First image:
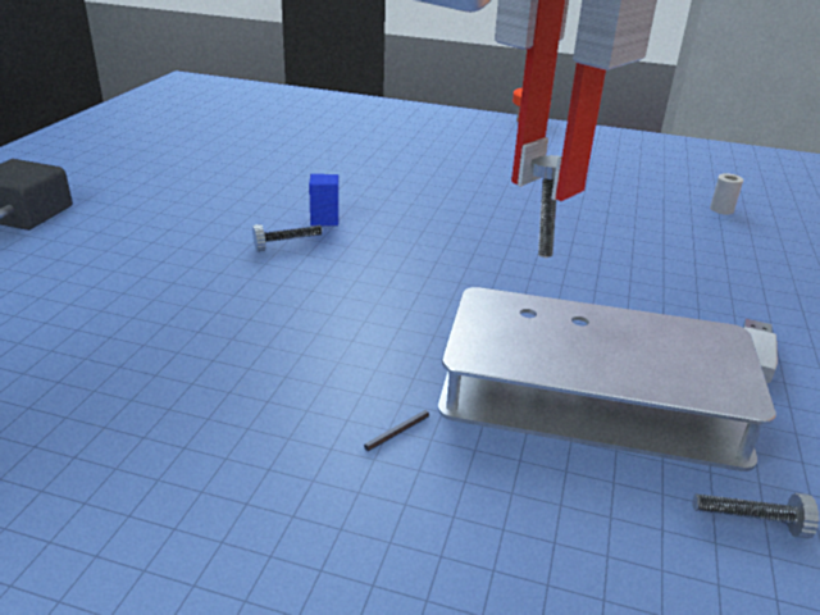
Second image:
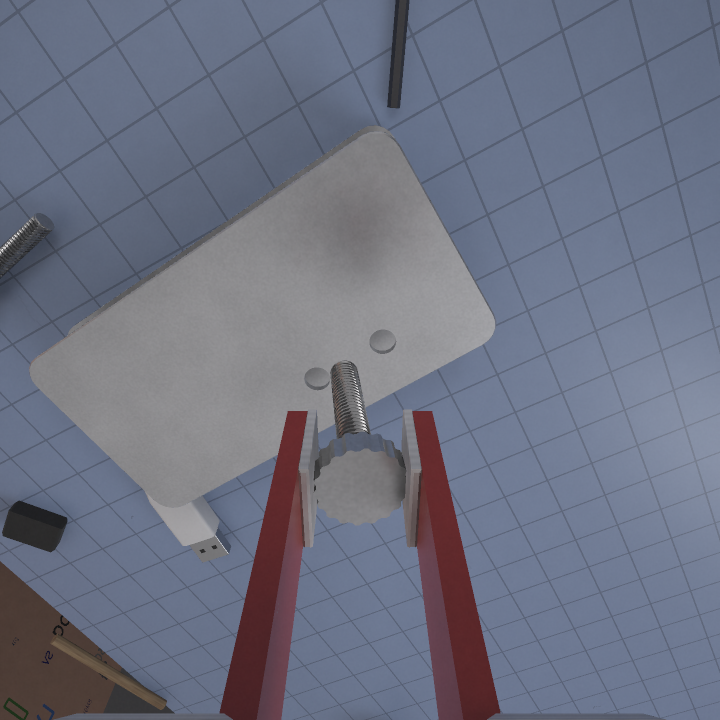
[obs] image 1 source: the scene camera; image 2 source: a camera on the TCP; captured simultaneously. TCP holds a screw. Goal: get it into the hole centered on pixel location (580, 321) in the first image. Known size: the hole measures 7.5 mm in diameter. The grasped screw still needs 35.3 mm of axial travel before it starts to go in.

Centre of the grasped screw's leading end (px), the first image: (545, 255)
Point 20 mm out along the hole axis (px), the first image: (588, 280)
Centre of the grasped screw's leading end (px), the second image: (344, 372)
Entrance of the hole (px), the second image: (317, 379)
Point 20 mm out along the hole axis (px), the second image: (311, 417)
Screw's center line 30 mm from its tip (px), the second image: (357, 459)
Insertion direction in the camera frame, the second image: [0.00, -0.45, 0.89]
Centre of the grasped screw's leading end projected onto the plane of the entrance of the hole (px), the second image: (347, 310)
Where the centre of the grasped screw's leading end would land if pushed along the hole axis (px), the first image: (533, 330)
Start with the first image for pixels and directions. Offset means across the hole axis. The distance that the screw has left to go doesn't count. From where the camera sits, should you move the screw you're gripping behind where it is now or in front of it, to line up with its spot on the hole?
Behind
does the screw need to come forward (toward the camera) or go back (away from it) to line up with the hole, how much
back, 13.9 mm
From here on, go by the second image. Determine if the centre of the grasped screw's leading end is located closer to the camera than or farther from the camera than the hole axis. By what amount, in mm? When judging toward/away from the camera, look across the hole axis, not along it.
Closer, 21.9 mm
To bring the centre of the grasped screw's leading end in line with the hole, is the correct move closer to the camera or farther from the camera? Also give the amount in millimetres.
Farther, 21.9 mm
